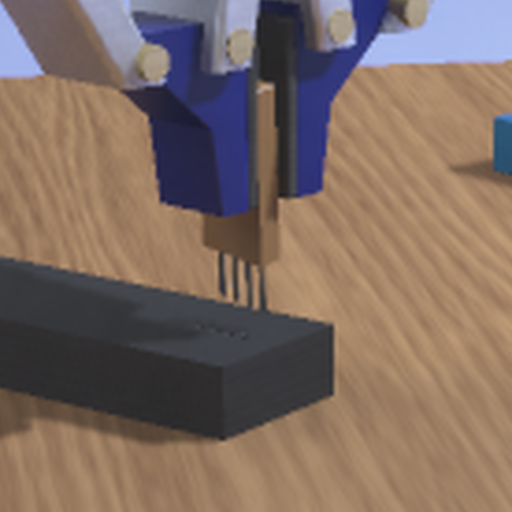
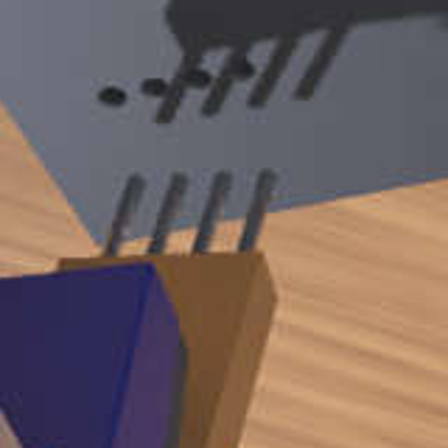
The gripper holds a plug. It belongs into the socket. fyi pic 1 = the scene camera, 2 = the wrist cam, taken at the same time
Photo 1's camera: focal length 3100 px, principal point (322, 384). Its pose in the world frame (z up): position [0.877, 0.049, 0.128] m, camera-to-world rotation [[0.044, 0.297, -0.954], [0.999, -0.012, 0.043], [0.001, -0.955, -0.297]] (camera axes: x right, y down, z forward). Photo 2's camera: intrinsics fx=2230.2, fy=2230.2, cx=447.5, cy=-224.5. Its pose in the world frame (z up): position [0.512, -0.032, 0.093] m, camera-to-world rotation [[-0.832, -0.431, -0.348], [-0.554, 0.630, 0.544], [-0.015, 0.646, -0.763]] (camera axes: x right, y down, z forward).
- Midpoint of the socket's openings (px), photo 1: (223, 332)
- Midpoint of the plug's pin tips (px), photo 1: (243, 302)
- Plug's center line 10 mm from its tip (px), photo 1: (240, 235)
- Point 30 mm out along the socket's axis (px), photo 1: (221, 112)
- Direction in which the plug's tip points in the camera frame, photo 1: [0.03, 0.89, 0.46]
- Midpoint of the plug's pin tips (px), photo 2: (202, 178)
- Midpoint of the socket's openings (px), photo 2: (176, 83)
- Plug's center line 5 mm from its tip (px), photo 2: (180, 243)
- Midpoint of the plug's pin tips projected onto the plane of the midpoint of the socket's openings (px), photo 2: (207, 136)
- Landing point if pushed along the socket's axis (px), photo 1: (243, 324)
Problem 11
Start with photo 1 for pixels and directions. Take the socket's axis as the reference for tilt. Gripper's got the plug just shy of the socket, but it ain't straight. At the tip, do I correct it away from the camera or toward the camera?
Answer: Toward
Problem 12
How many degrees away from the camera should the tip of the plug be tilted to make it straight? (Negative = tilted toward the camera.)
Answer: -10°
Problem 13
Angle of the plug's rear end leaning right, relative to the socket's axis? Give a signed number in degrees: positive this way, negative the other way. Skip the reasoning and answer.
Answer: -2
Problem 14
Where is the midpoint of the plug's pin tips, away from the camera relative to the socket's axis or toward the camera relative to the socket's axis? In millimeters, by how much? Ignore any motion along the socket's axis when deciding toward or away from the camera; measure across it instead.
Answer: Away, 4 mm
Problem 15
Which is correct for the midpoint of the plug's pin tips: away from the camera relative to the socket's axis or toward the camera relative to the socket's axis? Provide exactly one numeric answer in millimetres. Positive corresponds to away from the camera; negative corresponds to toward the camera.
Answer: +4
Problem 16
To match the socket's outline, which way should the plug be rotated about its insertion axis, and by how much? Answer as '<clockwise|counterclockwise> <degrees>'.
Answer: counterclockwise 7
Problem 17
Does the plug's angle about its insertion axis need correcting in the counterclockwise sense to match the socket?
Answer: Yes.
